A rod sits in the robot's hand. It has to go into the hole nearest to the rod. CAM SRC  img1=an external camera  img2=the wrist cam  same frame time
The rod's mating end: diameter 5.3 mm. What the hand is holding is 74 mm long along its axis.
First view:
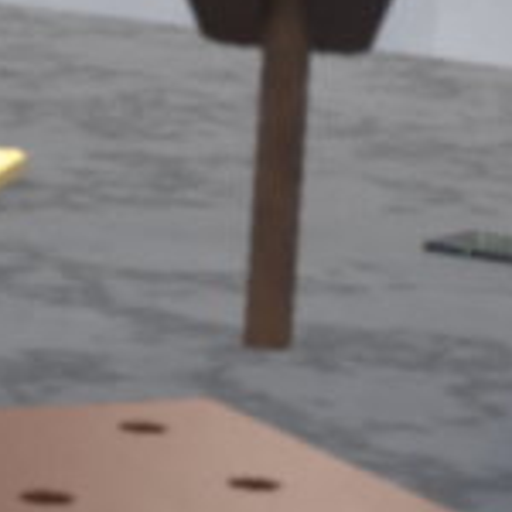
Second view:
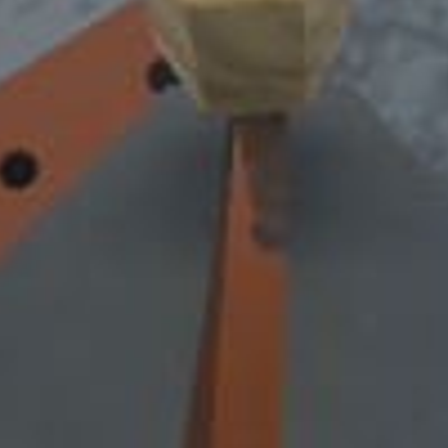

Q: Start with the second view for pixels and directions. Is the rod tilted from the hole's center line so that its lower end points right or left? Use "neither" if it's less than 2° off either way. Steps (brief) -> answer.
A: Lower end at (274, 212)
50 mm back along its center line: (253, 43)
If it were straight, that would be at (262, 81)
The difference has a component of 9.7 px left
At about 11.48 px/mm, that's 9.7 / 11.48 = 0.8 mm
Its upper end leans asin(0.8 / 50) = 1° that way, so its lower end points right
=> neither
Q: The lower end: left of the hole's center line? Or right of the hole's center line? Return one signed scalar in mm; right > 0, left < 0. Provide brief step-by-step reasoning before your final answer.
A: Lower end at (274, 212), hole at (274, 232)
Gap along the axis ≈ 14.9 mm
Pushed straight in, it lands at (276, 237)
Its miss has a component of 2.3 px right
Scale that way ≈ 7.62 px/mm
Offset = 2.3 / 7.62 = 0.3 mm
=> 0.3
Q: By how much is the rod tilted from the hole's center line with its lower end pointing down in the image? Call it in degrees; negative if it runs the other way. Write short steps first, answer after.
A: Lower end at (274, 212)
50 mm back along its center line: (253, 43)
If it were straight, that would be at (262, 81)
The difference has a component of 38.3 px up in the image
At about 10.84 px/mm, that's 38.3 / 10.84 = 3.5 mm
Its upper end leans asin(3.5 / 50) = 4° that way, so its lower end points down in the image
=> 4
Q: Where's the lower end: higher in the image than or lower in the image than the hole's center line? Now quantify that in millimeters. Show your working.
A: Lower end at (274, 212), hole at (274, 232)
Gap along the axis ≈ 14.9 mm
Pushed straight in, it lands at (276, 237)
Its miss has a component of 5.1 px down in the image
Scale that way ≈ 7.42 px/mm
Offset = 5.1 / 7.42 = 0.7 mm
=> lower, 0.7 mm
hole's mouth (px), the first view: (254, 484)
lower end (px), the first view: (267, 347)
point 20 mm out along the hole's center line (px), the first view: (268, 299)
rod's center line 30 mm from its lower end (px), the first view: (285, 63)
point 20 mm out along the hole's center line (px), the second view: (270, 196)
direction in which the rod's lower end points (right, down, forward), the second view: [0.03, 0.44, 0.90]
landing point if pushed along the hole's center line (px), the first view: (256, 485)
